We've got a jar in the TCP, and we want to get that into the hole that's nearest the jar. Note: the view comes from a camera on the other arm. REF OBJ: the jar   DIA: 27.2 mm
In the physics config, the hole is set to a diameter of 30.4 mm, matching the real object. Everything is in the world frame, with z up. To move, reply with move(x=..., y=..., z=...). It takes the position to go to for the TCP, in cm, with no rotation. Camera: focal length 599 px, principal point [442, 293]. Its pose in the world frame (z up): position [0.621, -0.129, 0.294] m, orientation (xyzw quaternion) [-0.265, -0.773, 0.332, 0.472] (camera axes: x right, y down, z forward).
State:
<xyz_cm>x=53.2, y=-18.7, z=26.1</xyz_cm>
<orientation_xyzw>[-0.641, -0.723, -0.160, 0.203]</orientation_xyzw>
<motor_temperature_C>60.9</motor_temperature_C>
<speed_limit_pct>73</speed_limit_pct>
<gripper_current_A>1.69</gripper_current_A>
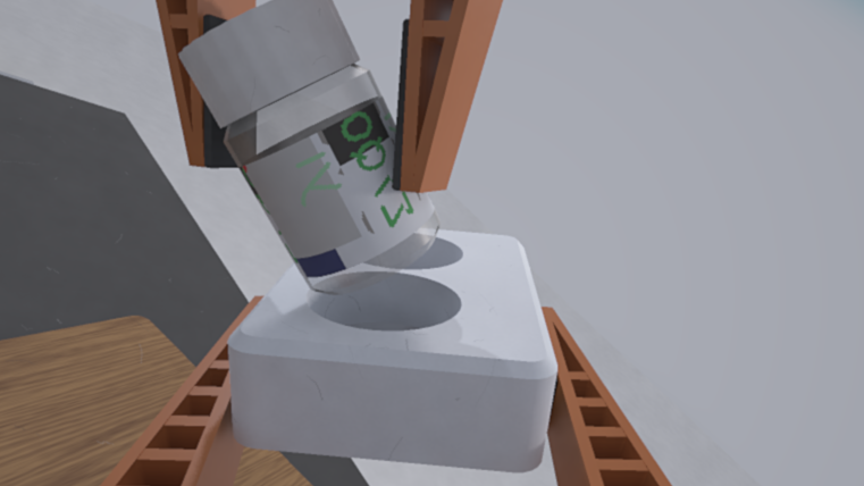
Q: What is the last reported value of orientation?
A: [-0.641, -0.723, -0.160, 0.203]

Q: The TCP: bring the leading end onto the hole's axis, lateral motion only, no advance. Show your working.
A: Now at x=53.2, y=-18.7, z=26.1
Move by x=-0.3, y=-0.1, z=0.1
x: 53.2 - 0.3 = 52.9
y: -18.7 - 0.1 = -18.8
z: 26.1 + 0.1 = 26.2
So: move(x=52.9, y=-18.8, z=26.2)
